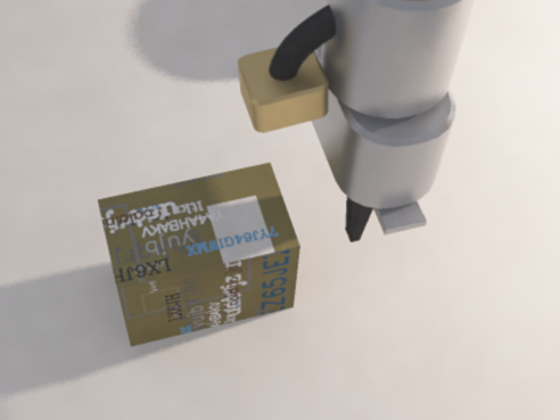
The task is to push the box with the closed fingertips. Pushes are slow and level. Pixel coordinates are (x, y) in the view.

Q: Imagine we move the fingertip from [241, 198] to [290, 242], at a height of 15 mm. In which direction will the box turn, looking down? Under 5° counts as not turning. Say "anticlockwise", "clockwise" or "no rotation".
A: clockwise
